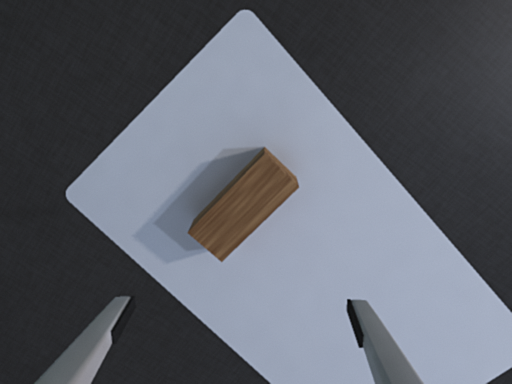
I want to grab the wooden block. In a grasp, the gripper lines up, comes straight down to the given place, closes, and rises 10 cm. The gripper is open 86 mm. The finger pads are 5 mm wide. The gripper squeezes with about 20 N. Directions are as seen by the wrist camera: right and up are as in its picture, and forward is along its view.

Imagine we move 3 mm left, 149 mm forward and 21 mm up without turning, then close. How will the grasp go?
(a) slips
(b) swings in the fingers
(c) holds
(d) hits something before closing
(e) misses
c

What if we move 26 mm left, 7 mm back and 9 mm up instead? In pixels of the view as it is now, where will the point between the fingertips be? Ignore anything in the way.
(174, 284)

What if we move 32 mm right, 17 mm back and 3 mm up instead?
(325, 306)

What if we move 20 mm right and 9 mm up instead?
(289, 281)

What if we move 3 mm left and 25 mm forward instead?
(237, 287)

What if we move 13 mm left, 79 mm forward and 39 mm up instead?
(223, 201)

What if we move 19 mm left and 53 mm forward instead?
(209, 275)

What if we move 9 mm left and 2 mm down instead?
(218, 306)
